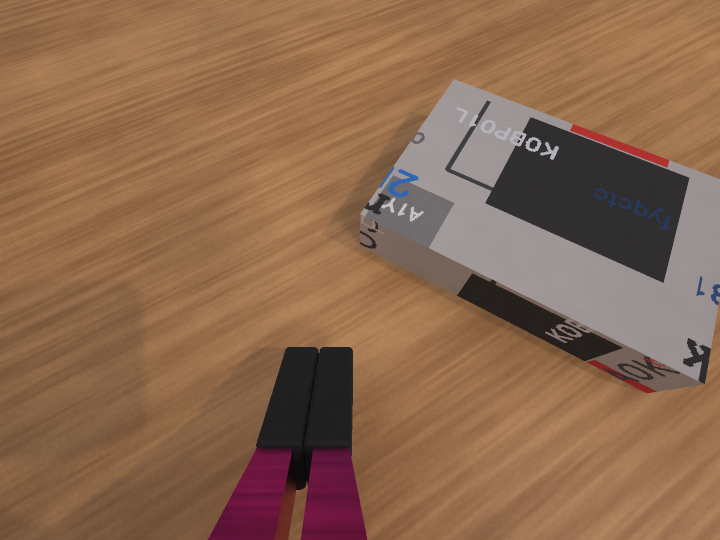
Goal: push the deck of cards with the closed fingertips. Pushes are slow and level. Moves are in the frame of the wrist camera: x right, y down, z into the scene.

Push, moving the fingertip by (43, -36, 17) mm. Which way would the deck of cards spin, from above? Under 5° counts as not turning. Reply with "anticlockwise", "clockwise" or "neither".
clockwise

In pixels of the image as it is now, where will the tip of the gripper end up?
(478, 224)
